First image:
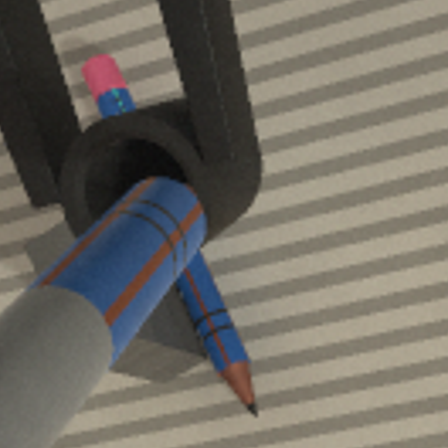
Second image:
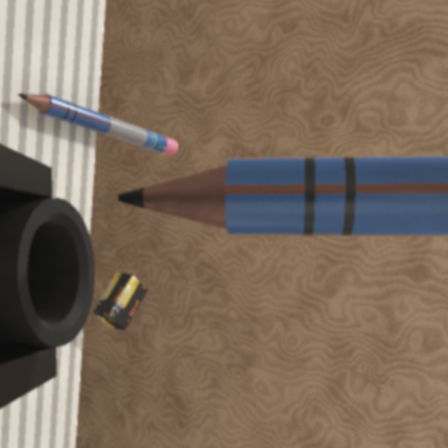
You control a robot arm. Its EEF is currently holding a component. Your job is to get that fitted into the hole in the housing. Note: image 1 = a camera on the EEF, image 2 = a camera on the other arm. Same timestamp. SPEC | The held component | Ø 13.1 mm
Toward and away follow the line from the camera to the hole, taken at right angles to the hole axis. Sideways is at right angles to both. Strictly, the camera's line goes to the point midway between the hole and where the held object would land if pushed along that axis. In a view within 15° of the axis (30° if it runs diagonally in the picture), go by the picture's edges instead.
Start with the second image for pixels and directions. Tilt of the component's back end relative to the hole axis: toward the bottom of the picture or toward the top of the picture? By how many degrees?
down, 2°

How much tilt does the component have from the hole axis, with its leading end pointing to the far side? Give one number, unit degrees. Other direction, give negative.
-6

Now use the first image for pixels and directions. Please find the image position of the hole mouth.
[135, 196]

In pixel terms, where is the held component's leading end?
[191, 189]

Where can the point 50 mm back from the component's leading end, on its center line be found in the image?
[107, 284]

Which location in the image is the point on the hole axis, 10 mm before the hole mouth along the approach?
[119, 204]

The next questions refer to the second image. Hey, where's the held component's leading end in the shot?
[118, 197]

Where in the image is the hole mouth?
[61, 272]

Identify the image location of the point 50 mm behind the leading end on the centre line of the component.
[412, 196]

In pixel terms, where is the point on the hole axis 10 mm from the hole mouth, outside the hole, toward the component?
[111, 271]

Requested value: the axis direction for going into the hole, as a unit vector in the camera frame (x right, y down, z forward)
[-0.97, 0.01, 0.25]

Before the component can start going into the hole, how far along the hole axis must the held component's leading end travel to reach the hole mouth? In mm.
11.5 mm

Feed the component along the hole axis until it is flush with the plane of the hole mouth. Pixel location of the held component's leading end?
[60, 200]

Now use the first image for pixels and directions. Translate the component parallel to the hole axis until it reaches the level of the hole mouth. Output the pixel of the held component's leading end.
[206, 180]
